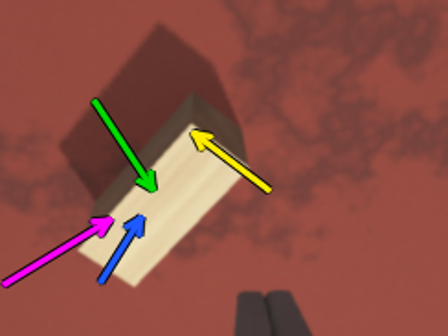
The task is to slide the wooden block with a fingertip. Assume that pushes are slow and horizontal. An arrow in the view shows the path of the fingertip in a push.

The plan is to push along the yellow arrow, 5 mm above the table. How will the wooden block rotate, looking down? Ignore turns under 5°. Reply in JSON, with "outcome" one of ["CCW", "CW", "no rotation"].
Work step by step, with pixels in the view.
The push goes from [268, 189] to [194, 133].
In the view, it goes mostly left.
The center of mass is at [164, 187]. Projected to the push's height, it's at [165, 173].
The push's line passes above the center of mass.
Pushing left, above the center of mass, turns it counterclockwise.
Answer: {"outcome": "CCW"}
